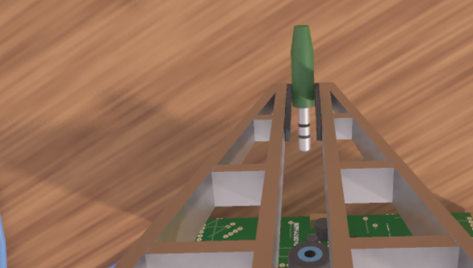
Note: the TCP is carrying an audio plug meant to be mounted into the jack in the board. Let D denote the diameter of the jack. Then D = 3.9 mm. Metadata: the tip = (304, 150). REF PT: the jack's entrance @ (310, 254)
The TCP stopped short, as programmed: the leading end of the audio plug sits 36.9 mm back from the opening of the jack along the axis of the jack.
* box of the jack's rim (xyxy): [304, 250, 316, 257]
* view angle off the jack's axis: 53°
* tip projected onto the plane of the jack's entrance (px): (307, 252)
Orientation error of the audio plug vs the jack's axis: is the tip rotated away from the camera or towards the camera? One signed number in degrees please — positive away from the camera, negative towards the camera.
-6
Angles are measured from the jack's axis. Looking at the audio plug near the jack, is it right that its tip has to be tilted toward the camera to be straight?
No
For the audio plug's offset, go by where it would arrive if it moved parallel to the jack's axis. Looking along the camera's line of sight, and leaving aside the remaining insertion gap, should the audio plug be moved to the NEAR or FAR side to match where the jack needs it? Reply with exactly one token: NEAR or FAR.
NEAR
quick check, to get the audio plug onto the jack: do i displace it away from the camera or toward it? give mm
toward the camera, 0.9 mm
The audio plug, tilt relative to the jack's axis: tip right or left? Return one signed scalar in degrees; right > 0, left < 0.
0
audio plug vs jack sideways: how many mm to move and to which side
0.9 mm, right
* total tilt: 6°
